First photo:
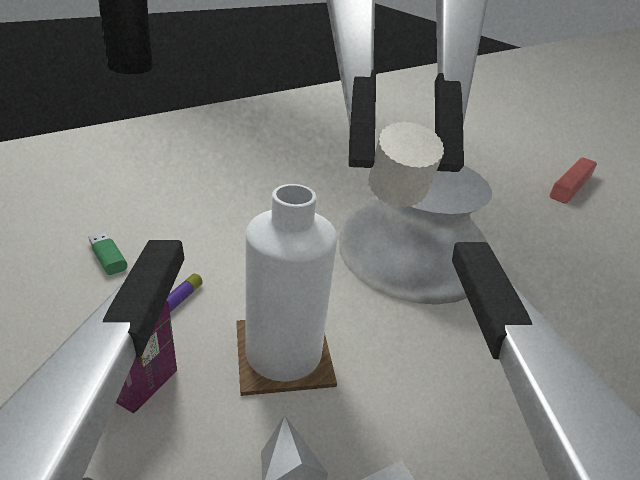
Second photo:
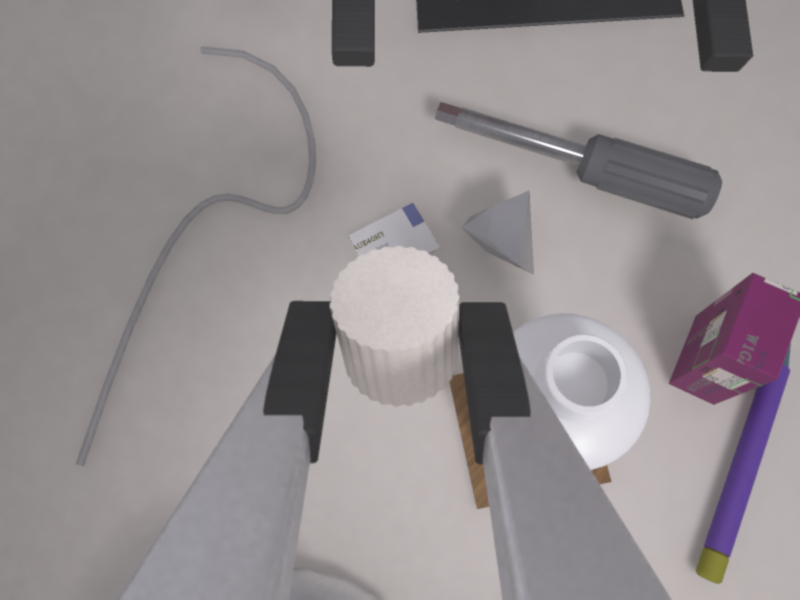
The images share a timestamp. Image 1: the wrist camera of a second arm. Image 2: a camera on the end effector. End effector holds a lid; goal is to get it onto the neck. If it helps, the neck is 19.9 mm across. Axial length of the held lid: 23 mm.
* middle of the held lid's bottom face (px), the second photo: (400, 355)
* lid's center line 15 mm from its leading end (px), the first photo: (406, 159)
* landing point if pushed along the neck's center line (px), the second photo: (402, 365)
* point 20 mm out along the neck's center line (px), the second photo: (607, 354)
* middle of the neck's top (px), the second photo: (586, 373)
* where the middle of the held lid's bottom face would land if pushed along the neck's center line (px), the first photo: (393, 205)
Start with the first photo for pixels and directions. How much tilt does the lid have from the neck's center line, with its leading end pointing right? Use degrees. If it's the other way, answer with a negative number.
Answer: -3
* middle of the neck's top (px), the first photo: (294, 194)
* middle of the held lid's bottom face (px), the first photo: (398, 184)
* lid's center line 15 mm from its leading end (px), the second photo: (396, 319)
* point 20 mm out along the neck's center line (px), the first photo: (297, 154)
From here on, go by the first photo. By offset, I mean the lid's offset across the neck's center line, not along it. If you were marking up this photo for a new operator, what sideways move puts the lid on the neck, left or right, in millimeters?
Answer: Left, 44.7 mm
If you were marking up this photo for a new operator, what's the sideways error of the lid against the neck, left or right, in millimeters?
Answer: Right, 44.7 mm
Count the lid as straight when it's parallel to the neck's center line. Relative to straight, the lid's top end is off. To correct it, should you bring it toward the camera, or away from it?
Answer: away
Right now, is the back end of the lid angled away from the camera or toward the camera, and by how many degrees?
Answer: Toward the camera, 17 degrees
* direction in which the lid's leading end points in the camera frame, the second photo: [0.06, 0.58, 0.81]
